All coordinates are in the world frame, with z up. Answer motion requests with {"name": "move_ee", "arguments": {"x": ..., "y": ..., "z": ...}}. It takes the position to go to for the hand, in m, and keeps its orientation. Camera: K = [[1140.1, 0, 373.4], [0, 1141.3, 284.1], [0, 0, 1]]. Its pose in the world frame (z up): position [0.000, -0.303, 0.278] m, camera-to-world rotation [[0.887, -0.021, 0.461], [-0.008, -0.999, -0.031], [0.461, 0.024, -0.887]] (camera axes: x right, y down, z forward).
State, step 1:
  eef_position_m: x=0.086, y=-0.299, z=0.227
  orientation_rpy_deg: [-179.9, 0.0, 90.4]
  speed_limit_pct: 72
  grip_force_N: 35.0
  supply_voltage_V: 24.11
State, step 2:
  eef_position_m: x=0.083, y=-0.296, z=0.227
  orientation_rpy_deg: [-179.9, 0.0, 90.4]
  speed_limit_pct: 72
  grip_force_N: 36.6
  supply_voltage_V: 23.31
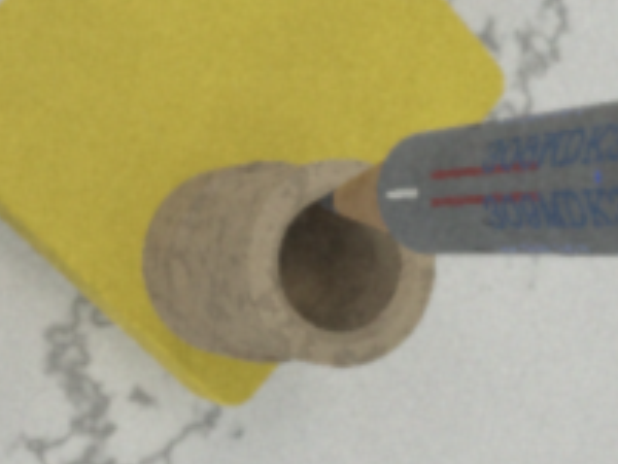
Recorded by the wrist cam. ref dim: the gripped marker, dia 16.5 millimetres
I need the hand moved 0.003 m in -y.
{"name": "move_ee", "arguments": {"x": 0.083, "y": -0.299, "z": 0.227}}
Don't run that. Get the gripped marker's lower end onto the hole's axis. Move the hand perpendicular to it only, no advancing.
{"name": "move_ee", "arguments": {"x": 0.089, "y": -0.306, "z": 0.227}}
